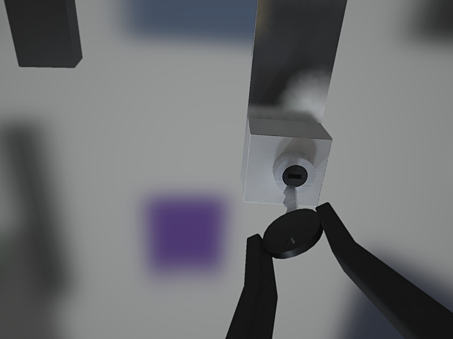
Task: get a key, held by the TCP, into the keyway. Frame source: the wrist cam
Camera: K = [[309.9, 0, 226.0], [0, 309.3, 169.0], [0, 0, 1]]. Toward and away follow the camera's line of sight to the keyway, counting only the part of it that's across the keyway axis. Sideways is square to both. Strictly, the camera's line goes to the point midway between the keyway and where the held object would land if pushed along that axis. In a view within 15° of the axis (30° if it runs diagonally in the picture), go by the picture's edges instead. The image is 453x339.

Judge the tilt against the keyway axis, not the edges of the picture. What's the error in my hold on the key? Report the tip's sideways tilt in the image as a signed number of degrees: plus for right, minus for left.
7°
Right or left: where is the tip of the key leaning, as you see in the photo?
right
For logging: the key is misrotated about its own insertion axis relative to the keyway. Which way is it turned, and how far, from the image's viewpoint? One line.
counterclockwise 35 degrees
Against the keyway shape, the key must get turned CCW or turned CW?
CW
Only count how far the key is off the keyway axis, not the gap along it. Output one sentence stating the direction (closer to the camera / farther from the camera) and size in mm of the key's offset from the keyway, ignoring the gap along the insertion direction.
The key is 2.5 mm farther from the camera.
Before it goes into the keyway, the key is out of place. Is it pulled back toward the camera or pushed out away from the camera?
Pushed out
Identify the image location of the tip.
(289, 186)
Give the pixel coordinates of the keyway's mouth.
(295, 176)
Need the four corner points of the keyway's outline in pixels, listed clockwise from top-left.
(288, 173), (302, 174), (301, 178), (287, 178)
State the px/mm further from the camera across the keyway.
1.8
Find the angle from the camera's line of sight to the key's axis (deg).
29 degrees
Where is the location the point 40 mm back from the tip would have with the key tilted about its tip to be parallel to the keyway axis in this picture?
(306, 241)
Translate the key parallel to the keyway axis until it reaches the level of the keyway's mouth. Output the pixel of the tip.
(288, 183)
